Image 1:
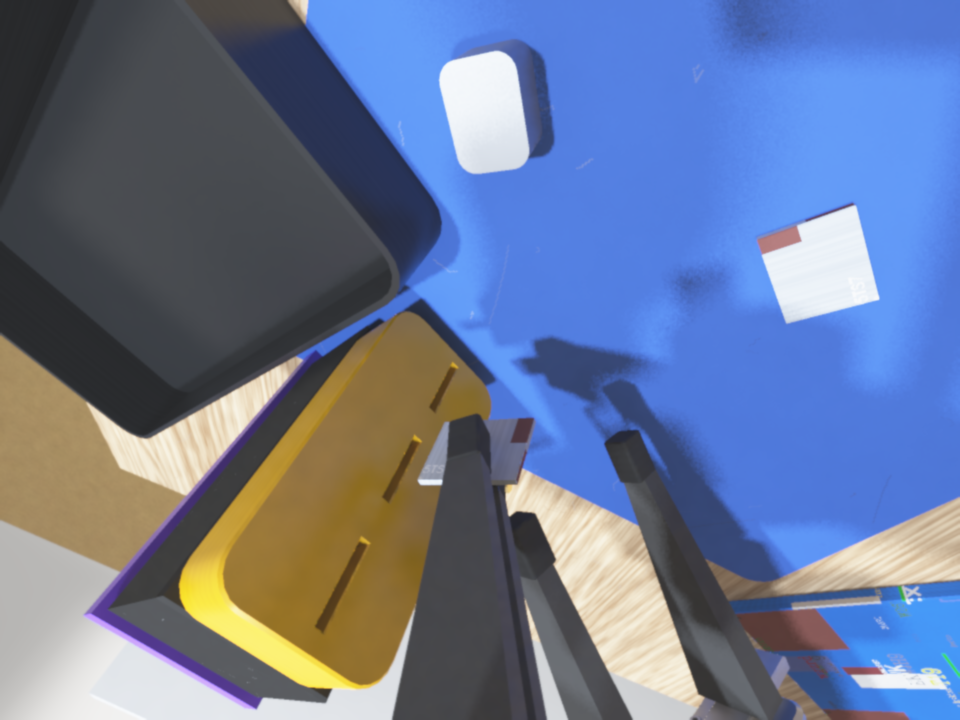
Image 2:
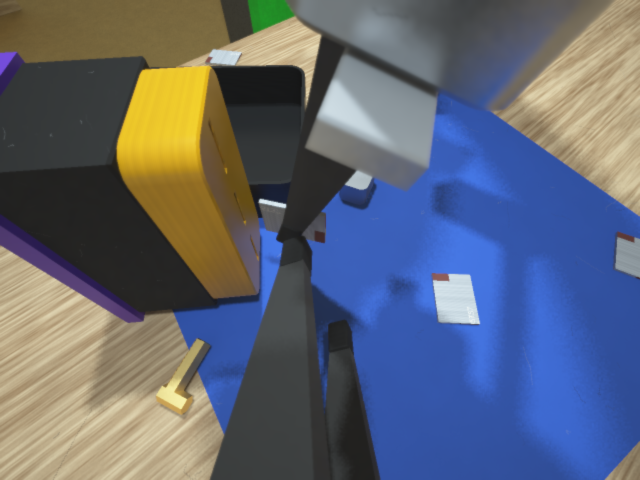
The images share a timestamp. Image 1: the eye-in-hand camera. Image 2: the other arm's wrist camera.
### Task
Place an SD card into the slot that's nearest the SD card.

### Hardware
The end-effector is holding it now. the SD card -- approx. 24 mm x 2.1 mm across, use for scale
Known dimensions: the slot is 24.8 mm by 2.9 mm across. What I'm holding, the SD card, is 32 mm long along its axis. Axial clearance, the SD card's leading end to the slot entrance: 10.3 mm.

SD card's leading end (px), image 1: [432, 451]
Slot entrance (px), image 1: [402, 467]
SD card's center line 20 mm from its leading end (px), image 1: [489, 450]
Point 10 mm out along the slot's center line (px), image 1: [422, 460]
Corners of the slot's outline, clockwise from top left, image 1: [414, 436], [420, 441], [389, 502], [383, 496]
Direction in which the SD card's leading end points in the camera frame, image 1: [-0.89, 0.10, 0.45]
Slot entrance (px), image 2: [240, 208]
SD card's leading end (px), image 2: [263, 215]
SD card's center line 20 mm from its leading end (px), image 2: [301, 223]
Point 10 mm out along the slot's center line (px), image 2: [261, 207]
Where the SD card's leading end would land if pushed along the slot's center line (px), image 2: [242, 217]
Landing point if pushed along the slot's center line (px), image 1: [412, 459]
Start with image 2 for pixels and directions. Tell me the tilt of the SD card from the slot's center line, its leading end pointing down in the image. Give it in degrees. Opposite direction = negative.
-16.0
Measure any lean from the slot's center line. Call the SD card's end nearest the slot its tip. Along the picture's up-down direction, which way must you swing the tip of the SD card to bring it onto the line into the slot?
Downward
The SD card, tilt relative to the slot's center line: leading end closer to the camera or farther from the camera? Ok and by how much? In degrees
12.3° farther
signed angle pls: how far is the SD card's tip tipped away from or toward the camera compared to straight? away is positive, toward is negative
+12.3°
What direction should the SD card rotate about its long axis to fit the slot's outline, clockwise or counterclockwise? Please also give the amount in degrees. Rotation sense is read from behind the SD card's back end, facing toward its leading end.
0.0°
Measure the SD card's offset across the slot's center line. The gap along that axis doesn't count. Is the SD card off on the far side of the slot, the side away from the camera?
Yes
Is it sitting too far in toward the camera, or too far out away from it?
Too far out away from it
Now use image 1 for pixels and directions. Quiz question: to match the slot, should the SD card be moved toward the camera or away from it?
Toward it
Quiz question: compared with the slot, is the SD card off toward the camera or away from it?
Away from it
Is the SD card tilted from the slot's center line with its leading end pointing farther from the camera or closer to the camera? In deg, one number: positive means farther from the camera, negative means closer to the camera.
-12.1
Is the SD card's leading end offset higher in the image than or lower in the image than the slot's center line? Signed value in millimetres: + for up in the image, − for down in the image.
+1.4
